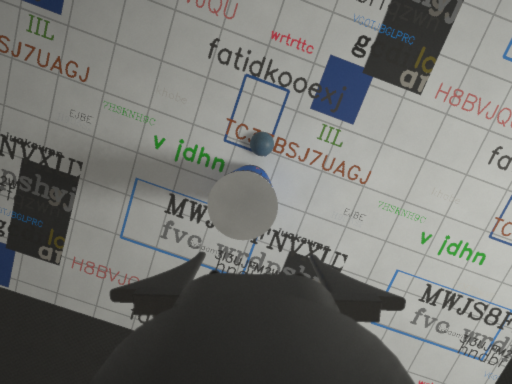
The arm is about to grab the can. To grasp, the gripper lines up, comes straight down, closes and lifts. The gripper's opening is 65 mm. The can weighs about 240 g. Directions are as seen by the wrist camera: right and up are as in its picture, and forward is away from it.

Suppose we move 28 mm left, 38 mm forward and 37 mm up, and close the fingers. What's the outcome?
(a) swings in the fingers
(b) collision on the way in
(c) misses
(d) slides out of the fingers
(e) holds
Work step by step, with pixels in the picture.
Open fingertips: (181, 195) and (262, 197)
Their height above the table: 122 mm
Way in: a finger hits the can at (263, 198).
Answer: b

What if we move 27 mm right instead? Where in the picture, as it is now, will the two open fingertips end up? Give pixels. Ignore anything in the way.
(248, 254) and (352, 257)

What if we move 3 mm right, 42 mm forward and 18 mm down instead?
(221, 261) and (300, 263)
